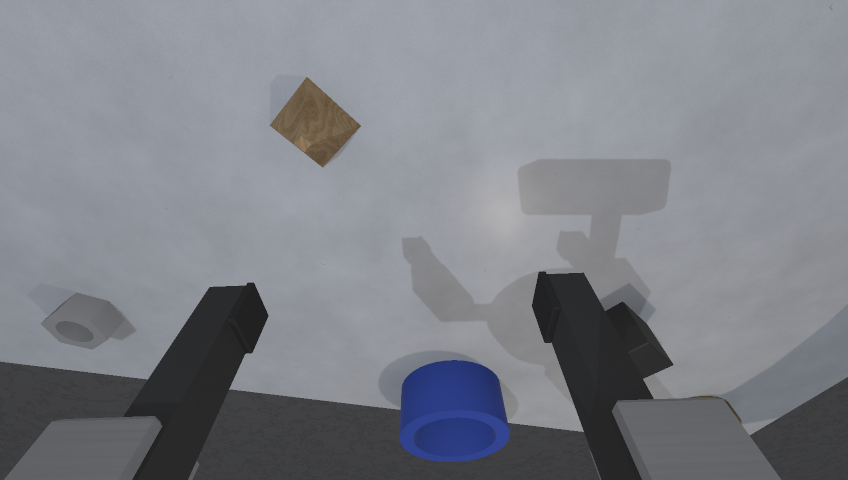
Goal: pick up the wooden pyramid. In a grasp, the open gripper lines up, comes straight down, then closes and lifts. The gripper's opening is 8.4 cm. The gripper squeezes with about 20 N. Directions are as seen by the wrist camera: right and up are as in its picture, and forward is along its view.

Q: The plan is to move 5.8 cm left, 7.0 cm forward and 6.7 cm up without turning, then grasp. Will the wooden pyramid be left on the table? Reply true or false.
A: true

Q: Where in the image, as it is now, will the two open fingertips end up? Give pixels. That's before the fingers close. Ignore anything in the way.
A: [209, 143] and [375, 136]
